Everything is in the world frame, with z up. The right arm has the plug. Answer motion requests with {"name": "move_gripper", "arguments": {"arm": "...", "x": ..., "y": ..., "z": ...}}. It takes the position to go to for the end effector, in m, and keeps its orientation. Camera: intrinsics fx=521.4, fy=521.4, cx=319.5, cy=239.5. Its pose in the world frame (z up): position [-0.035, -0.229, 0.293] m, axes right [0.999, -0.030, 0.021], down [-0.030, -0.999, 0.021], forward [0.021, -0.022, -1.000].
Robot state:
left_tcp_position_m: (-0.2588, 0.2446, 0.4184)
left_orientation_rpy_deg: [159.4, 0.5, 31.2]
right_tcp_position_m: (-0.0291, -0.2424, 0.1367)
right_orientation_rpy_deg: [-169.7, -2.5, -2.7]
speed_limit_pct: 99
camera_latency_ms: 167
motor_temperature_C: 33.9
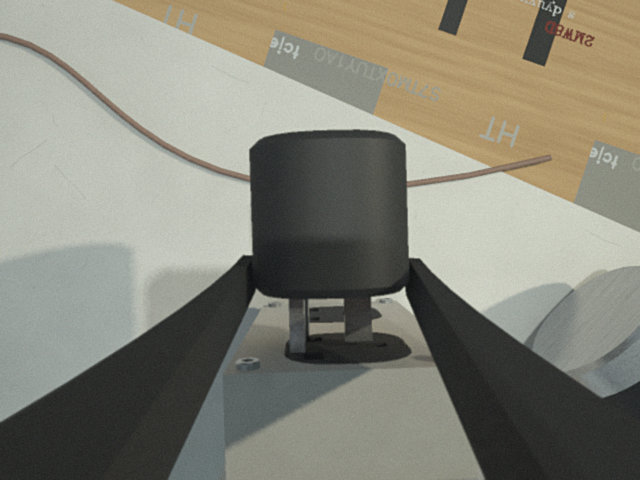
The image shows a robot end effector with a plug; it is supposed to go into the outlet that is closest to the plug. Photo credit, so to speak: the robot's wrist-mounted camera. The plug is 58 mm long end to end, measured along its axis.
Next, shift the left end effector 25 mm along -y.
{"name": "move_gripper", "arguments": {"arm": "left", "x": -0.2588, "y": 0.2196, "z": 0.4184}}
